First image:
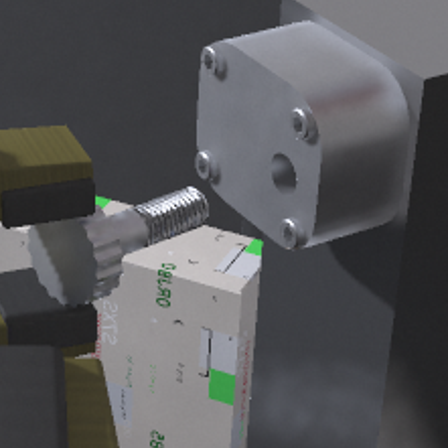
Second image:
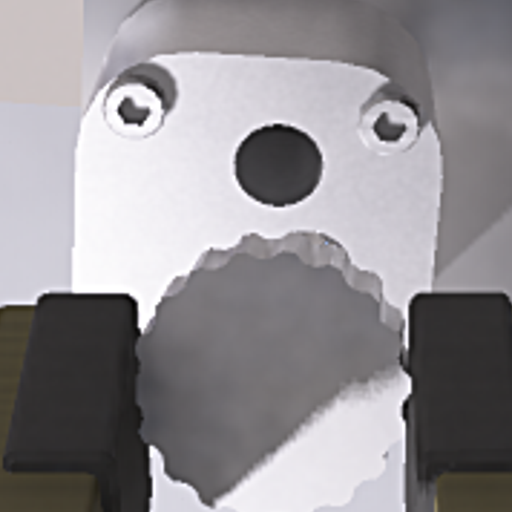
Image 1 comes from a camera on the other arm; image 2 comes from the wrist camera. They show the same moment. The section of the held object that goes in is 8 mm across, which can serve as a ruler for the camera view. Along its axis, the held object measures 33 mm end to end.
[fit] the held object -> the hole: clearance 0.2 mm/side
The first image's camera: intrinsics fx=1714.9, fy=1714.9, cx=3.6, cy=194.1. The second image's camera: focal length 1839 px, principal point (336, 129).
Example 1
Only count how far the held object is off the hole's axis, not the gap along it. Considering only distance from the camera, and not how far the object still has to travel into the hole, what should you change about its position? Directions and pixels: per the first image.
Move it closer to the camera
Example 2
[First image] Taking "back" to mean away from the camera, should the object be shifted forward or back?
forward
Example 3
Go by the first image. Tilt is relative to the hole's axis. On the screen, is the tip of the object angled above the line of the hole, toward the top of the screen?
Yes
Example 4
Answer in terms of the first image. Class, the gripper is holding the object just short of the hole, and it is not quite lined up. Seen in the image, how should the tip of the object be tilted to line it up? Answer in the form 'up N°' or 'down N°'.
down 3.4°
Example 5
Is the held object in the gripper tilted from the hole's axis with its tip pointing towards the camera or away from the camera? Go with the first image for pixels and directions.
away
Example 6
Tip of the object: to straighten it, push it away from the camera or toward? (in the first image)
Toward
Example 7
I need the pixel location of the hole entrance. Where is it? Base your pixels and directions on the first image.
(283, 174)
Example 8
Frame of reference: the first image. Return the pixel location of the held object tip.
(194, 206)
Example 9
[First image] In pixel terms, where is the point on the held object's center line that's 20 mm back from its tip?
(117, 235)
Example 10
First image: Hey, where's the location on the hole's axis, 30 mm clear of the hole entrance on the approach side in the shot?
(148, 212)
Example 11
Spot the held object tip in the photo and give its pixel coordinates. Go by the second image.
(308, 273)
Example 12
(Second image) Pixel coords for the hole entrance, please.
(278, 165)
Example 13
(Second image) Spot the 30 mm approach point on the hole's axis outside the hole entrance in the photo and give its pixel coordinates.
(267, 311)
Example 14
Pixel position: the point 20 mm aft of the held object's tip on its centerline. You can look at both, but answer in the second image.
(287, 335)
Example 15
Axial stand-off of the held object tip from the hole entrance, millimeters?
18 mm
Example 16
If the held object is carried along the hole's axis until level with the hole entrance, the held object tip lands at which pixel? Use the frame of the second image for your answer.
(310, 188)
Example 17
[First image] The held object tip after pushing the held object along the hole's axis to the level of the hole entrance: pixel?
(275, 184)
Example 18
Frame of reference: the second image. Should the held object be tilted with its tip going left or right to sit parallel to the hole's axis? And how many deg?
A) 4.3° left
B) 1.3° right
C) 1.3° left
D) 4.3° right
A
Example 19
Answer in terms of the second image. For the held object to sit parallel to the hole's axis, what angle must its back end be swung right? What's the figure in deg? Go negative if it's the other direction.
4.3
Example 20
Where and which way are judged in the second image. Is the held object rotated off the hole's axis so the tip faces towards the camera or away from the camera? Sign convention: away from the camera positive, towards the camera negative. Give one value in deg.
12.4
